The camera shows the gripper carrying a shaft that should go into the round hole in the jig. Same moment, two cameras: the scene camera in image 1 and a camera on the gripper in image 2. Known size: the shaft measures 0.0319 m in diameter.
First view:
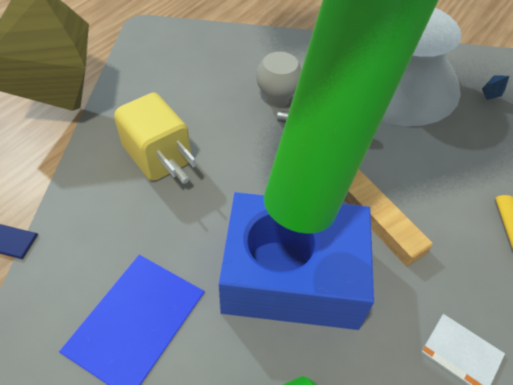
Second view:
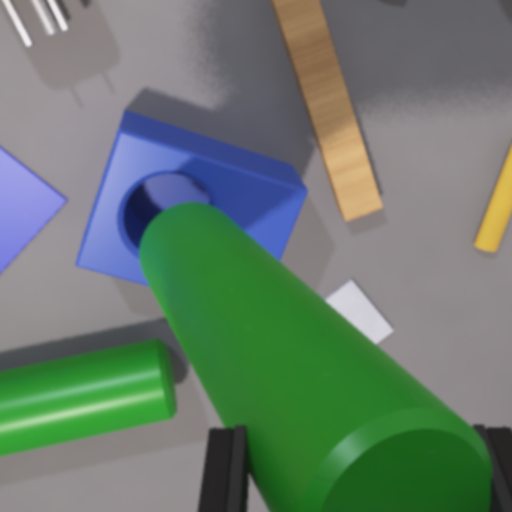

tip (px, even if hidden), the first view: [298, 207]
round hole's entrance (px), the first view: [281, 238]
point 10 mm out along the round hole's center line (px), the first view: [283, 227]
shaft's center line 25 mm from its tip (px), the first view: [315, 164]
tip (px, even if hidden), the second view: [188, 249]
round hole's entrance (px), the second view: [169, 220]
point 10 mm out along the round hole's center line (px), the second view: [170, 230]
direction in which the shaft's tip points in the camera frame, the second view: [-0.32, -0.19, 0.93]
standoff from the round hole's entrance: 25.1 mm
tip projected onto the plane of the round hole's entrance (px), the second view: [186, 221]
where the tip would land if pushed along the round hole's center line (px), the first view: [293, 237]

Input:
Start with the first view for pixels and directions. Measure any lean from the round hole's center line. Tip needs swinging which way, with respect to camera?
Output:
Away from the camera.

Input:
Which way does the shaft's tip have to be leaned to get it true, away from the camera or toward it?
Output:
Away

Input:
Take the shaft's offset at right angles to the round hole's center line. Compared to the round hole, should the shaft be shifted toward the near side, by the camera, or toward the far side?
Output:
Toward the near side, 1.6 mm.

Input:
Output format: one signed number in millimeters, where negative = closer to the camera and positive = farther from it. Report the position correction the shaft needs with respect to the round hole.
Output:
-1.6

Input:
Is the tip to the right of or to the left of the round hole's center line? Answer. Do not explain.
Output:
right

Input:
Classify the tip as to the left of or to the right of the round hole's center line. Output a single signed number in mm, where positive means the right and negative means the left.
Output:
+5.4

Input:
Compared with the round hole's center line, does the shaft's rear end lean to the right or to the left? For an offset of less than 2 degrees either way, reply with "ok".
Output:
right

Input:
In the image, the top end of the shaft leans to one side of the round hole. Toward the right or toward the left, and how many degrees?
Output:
Toward the right, 8°

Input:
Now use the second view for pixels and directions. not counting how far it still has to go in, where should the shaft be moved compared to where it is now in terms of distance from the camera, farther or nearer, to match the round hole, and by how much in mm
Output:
nearer, 0.9 mm

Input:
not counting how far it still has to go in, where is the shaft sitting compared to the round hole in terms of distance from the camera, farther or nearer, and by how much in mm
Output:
farther, 0.9 mm

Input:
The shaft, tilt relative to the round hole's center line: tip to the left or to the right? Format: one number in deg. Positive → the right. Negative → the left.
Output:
-11

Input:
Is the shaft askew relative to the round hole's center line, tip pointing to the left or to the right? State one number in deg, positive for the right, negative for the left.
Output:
-11
